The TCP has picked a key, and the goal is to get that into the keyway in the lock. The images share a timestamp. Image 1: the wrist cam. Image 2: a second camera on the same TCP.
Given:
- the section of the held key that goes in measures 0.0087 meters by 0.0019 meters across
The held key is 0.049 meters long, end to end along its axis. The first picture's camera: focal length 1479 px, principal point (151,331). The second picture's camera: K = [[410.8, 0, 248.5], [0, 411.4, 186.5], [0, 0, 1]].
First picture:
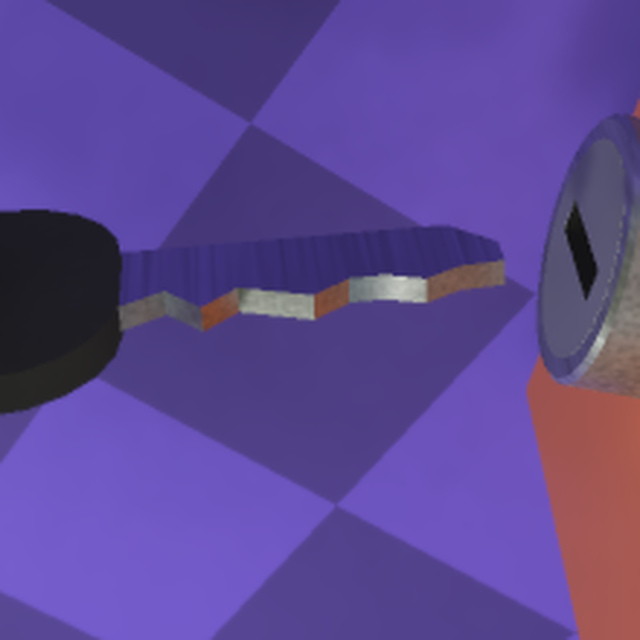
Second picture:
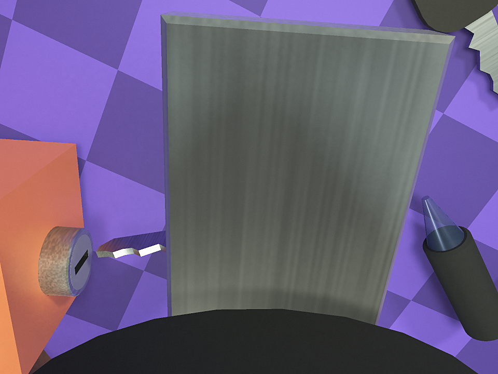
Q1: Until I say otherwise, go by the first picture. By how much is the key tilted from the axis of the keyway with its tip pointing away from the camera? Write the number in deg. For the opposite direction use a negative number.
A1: -4.4
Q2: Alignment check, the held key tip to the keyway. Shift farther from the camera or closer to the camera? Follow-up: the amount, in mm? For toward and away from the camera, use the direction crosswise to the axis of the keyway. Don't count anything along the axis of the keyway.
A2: Closer, 2 mm
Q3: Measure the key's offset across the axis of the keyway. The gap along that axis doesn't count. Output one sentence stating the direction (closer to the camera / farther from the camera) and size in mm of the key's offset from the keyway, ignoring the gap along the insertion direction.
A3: The key is 2 mm farther from the camera.
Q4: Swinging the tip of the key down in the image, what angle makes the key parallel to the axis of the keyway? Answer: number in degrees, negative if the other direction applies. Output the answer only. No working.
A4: 15.3
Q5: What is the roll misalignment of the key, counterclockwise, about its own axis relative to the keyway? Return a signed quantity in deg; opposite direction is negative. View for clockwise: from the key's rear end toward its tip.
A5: 3.1
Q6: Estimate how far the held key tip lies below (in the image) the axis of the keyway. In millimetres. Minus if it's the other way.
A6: 2
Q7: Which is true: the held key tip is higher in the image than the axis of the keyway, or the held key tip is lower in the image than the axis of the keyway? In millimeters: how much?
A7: Lower, 2 mm
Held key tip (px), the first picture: (501,262)
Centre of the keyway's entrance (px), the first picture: (581,248)
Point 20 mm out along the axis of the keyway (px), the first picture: (283,194)
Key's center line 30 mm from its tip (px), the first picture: (61,299)
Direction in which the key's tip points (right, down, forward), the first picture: [0.99, -0.08, -0.07]
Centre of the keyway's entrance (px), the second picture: (81,261)
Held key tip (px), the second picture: (98,251)
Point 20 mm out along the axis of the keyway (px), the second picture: (156,266)
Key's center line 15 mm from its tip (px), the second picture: (151,244)
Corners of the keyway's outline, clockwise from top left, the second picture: (87,248), (88,256), (75,275), (74,267)
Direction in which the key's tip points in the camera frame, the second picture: [-0.98, 0.16, 0.14]
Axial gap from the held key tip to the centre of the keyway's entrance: 4 mm
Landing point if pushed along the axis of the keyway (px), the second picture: (82,250)
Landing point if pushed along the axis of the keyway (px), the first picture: (565,274)
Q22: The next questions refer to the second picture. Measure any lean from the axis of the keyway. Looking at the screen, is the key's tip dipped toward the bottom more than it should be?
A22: Yes
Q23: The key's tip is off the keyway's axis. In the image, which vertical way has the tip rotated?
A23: Down
